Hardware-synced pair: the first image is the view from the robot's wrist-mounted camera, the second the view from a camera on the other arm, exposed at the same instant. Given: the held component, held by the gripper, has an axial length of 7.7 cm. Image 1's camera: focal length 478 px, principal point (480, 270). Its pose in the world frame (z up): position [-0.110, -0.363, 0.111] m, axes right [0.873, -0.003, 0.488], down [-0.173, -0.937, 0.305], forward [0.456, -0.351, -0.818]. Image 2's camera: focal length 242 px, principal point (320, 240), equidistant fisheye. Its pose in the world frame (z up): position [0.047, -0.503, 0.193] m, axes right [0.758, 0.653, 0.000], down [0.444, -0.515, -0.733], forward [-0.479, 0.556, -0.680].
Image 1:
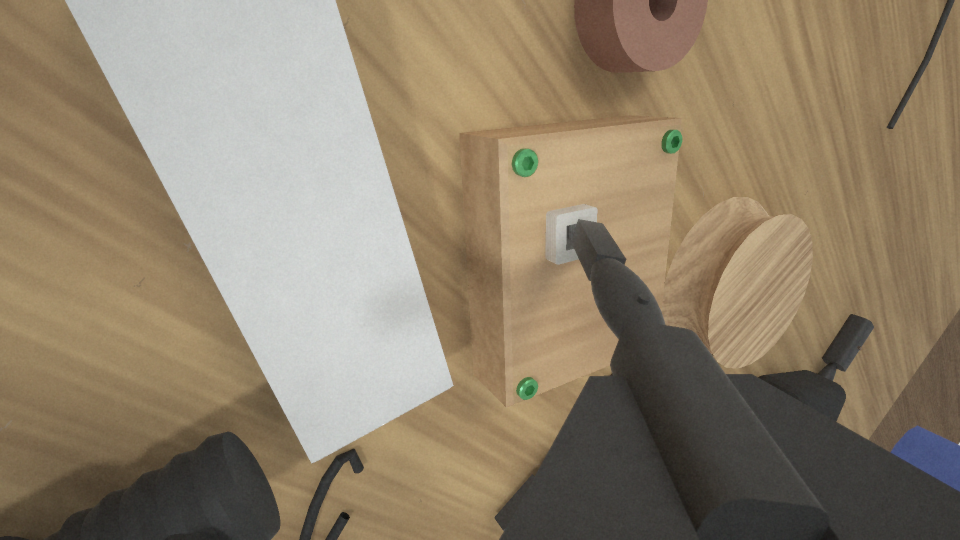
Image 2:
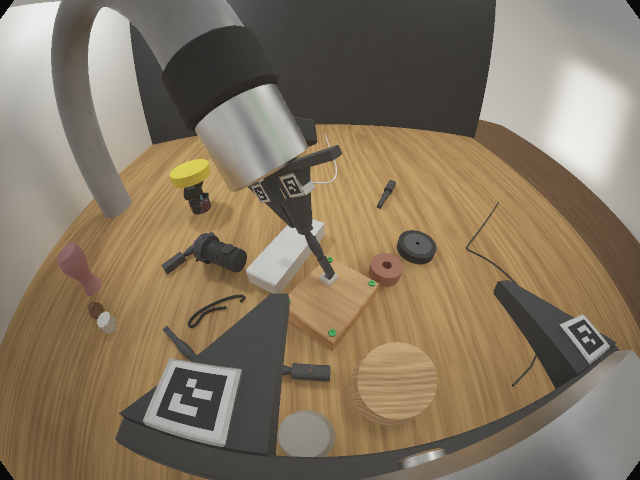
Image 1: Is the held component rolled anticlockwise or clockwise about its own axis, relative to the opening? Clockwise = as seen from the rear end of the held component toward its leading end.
Clockwise
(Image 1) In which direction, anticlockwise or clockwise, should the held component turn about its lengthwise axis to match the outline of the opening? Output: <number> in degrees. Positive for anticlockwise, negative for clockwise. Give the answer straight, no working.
12
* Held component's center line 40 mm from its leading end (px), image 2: (310, 238)
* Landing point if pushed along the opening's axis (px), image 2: (330, 276)
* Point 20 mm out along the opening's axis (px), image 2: (329, 261)
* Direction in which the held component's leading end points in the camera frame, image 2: [0.43, 0.79, 0.43]
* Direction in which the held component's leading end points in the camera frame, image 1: [-0.01, -0.45, 0.89]
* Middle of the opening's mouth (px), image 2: (328, 276)
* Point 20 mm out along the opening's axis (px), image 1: (638, 259)
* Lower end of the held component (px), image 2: (330, 274)
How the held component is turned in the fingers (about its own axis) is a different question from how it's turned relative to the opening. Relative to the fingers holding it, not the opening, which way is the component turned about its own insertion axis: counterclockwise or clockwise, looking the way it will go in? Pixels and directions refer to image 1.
Clockwise
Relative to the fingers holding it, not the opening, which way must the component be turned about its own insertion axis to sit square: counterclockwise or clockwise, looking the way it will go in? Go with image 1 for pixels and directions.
Counterclockwise
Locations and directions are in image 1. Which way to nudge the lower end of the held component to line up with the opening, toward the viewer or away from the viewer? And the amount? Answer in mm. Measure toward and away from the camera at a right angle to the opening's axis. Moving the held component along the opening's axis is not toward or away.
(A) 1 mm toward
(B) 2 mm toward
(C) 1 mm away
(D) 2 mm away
A
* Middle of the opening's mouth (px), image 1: (576, 235)
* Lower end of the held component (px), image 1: (586, 232)
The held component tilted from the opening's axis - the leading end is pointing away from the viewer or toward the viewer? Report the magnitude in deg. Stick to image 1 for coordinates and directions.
Away, 24°
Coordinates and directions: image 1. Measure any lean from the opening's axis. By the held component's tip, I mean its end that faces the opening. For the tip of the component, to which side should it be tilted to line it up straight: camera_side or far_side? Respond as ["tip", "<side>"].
["tip", "camera_side"]
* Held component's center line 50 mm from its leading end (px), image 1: (658, 362)
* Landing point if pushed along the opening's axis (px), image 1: (581, 230)
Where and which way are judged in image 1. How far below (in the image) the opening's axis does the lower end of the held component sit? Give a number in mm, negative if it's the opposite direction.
-2
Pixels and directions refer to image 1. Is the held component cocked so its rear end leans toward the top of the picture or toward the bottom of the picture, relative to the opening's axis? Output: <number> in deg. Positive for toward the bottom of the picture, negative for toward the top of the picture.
17
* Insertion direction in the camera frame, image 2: [0.00, 0.73, 0.68]
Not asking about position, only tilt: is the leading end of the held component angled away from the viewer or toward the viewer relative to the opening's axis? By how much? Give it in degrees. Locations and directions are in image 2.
Toward, 12°
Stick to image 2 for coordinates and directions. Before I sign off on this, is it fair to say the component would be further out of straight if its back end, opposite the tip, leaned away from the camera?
Yes
